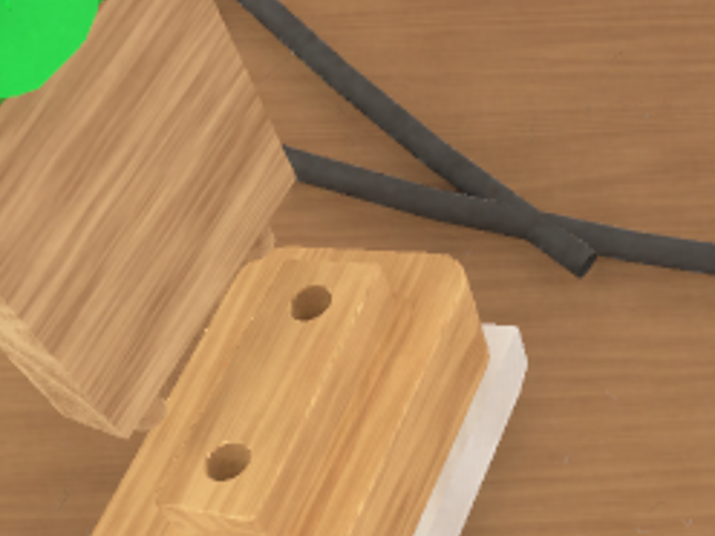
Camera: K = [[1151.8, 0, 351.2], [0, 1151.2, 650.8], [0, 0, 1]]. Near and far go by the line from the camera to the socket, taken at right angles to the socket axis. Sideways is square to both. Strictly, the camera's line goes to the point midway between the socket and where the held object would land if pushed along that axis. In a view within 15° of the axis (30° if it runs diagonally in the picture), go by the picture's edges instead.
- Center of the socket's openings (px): [269, 379]
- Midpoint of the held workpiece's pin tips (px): [204, 330]
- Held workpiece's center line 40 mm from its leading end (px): [67, 124]
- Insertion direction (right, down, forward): [0.31, 0.48, 0.82]
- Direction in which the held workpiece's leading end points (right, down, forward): [0.30, 0.38, 0.87]
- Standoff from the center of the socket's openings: 9.8 mm
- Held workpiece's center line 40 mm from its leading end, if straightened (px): [68, 98]
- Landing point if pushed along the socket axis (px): [230, 374]
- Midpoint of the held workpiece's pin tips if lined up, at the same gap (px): [245, 334]
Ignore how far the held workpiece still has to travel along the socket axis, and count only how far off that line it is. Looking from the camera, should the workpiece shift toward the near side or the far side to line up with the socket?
Near side
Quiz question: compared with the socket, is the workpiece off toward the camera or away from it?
Away from it
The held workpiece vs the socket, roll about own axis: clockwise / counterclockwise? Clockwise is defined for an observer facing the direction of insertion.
Clockwise
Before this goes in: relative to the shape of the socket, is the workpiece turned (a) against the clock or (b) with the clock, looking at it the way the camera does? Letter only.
b
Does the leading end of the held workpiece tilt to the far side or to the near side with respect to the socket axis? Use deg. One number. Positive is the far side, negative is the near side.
+6
